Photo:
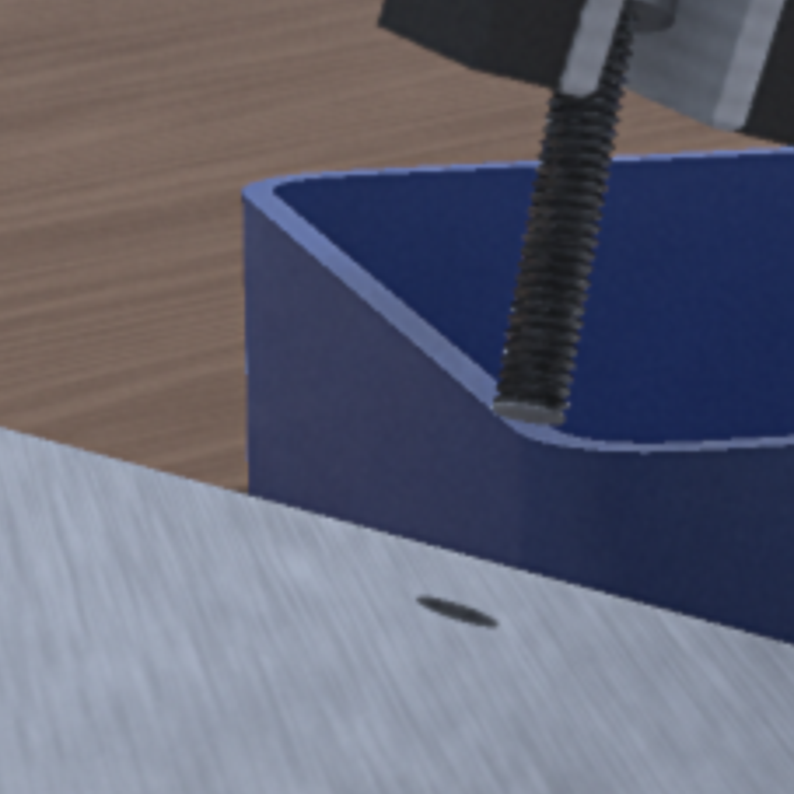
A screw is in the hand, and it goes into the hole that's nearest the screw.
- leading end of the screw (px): (528, 416)
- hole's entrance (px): (457, 611)
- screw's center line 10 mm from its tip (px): (562, 229)
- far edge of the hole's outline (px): (460, 604)
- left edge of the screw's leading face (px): (491, 409)
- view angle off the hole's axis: 79 degrees
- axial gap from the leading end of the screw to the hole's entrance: 10.8 mm
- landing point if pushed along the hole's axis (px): (465, 612)
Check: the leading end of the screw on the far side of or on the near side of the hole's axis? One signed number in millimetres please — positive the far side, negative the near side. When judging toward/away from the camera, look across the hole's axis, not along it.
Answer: 0.4
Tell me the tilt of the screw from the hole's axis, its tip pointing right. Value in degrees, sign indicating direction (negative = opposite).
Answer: 7
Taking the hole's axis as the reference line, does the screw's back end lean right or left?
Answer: left
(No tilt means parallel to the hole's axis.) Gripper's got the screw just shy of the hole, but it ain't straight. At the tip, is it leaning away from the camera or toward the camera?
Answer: Toward
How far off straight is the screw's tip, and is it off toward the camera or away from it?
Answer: 20°, toward the camera
